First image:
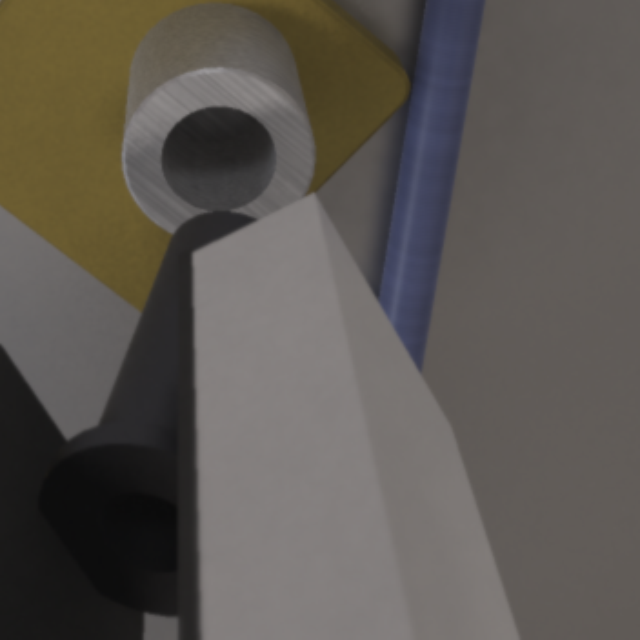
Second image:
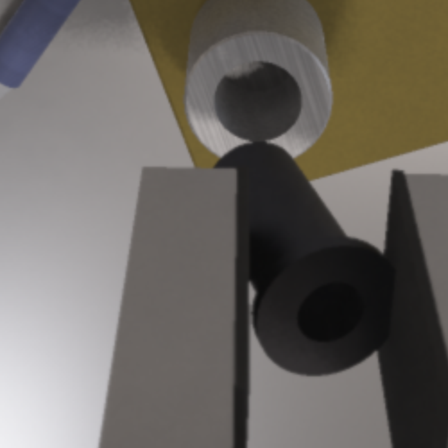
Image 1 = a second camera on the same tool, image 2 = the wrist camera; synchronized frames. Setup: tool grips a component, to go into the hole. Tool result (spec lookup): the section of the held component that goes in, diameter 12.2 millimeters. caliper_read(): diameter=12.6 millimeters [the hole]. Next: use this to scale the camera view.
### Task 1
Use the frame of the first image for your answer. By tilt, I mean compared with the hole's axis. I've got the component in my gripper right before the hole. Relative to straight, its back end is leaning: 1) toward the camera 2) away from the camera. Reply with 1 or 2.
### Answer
2
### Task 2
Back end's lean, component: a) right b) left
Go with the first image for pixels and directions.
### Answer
b
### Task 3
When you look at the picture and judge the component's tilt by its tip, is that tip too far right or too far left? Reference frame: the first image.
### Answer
The tip is too far right.
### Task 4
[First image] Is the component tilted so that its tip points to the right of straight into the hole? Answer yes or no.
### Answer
yes
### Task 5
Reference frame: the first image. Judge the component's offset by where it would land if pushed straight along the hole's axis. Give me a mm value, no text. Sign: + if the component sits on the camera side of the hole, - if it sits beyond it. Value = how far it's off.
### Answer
1
